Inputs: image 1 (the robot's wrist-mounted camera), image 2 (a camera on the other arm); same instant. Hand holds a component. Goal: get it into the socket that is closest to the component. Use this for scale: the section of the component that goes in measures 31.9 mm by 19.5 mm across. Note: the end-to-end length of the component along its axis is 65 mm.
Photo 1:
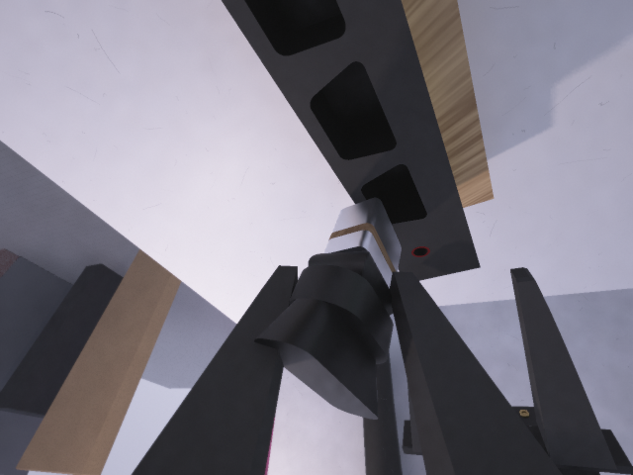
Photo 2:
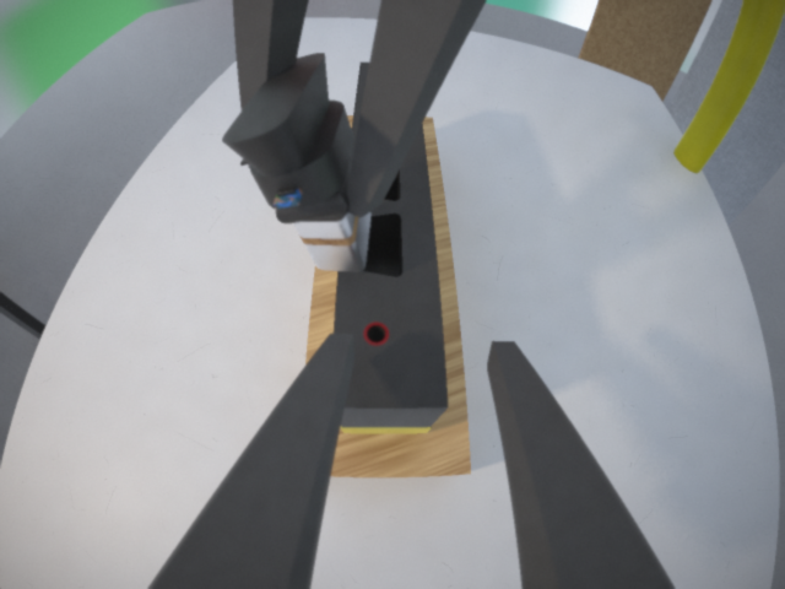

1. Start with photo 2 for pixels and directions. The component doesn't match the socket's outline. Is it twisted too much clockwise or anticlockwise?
clockwise

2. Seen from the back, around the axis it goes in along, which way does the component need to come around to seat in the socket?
Counterclockwise

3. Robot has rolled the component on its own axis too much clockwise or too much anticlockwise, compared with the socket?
clockwise

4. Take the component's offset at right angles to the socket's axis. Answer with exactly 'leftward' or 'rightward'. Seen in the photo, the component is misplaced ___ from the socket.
leftward

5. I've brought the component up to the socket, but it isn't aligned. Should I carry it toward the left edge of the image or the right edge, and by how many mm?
The right edge, 13 mm

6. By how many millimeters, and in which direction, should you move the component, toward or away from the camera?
4 mm away from the camera

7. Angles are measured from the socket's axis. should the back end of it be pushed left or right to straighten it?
right

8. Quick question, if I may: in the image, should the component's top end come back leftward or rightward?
It should come back 13° rightward.

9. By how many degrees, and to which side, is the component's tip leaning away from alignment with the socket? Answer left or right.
13 degrees, right

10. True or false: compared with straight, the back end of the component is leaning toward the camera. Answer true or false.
false

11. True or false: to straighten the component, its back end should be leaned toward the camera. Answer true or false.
true
